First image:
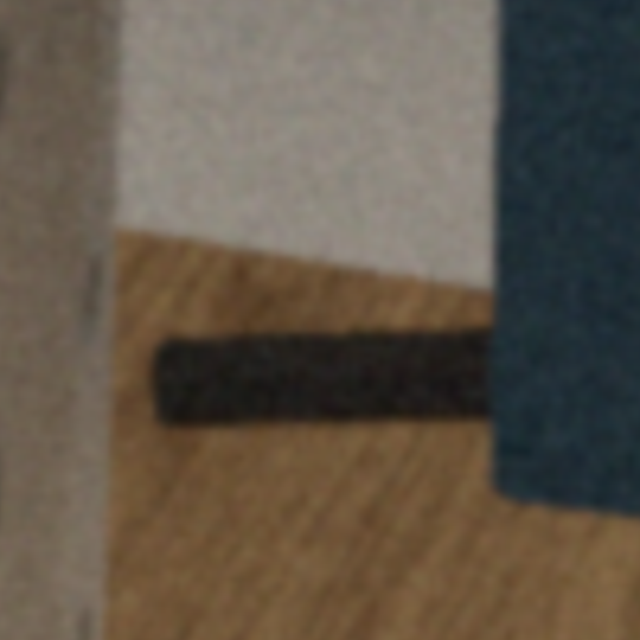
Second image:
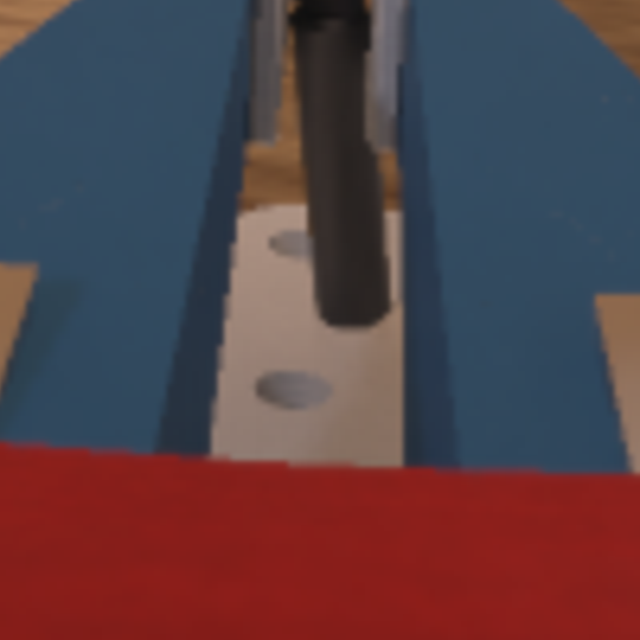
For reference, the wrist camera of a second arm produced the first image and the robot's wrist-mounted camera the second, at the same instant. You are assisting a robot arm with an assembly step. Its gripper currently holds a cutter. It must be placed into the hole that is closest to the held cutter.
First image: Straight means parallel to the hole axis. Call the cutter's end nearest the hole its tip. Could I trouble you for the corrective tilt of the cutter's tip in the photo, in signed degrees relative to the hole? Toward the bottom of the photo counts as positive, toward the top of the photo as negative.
-8°

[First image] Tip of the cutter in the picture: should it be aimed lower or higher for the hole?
higher

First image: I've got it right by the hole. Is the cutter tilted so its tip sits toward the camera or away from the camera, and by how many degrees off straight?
Tip toward the camera, 3°

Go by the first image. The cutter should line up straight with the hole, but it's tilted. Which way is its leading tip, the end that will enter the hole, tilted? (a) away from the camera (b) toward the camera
b

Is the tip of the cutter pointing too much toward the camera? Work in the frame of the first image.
Yes

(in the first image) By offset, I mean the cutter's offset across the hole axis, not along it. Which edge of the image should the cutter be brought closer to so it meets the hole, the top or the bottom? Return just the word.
top

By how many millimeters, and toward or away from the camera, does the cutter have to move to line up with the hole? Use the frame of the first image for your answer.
3 mm away from the camera.

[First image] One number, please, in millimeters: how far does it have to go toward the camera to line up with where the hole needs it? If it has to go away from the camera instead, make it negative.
-3 mm

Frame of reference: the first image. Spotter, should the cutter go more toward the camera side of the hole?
No
